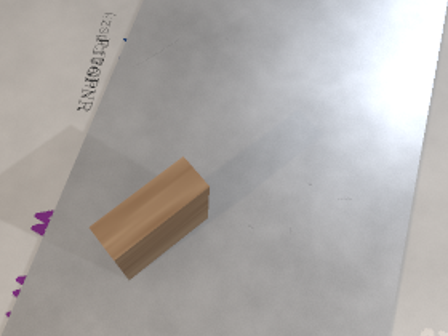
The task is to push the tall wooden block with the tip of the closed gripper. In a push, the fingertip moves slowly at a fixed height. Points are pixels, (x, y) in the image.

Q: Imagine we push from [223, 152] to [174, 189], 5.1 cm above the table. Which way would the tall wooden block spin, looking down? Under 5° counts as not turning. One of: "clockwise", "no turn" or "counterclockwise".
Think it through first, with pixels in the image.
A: In the image, it goes mostly left.
The center of mass is at [154, 222]. Projected to the push's height, it's at [151, 212].
The push's line passes through the center of mass.
Pushing left, through the center of mass, slides it with almost no turn.
Answer: no turn
